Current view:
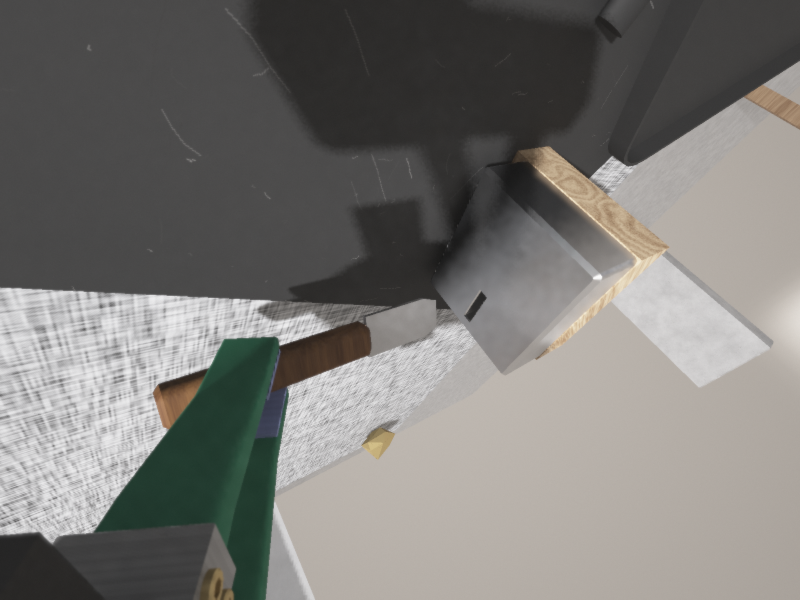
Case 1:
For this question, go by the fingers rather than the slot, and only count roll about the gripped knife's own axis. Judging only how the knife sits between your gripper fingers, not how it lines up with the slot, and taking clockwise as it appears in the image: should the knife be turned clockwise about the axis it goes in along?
Yes
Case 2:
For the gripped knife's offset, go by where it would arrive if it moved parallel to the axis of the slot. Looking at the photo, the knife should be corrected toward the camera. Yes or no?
No
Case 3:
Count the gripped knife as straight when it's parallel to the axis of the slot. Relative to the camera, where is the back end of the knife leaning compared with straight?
Toward the camera
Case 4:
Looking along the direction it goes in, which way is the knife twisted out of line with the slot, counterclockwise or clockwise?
It's twisted 37° counterclockwise out of line.
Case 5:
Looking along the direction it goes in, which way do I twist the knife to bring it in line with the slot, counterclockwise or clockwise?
Twist it 37° clockwise.
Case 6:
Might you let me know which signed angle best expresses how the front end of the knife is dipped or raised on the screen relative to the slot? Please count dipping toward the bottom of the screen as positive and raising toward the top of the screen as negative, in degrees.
+2°
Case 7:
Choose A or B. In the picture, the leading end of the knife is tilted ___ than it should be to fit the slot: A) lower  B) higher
A
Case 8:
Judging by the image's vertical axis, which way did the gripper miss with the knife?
Up
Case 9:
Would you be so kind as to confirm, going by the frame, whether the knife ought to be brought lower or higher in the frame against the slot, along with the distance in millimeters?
Lower, 5 mm
